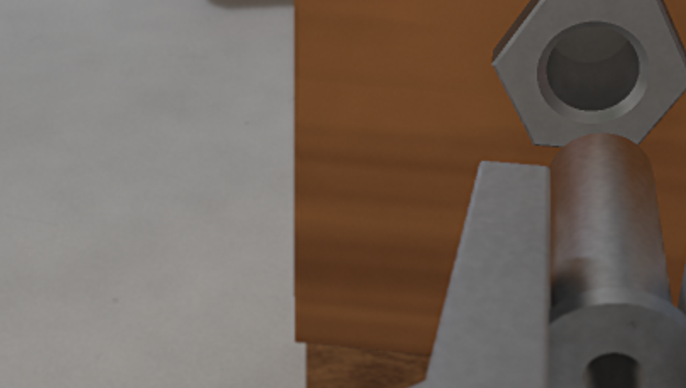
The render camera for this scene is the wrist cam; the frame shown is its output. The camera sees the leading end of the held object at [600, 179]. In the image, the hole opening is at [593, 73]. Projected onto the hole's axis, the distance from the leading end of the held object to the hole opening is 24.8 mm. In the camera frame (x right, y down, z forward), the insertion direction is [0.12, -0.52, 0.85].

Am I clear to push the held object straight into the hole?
Yes. It's lined up and straight, so guide it straight in.
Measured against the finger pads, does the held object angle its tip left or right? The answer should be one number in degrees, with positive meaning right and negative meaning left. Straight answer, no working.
0
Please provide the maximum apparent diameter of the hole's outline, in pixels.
94
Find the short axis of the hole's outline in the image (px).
84
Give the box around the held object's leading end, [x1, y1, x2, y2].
[547, 132, 653, 224]
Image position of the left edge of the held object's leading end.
[547, 183]
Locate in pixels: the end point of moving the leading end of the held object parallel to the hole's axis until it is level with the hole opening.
[593, 73]
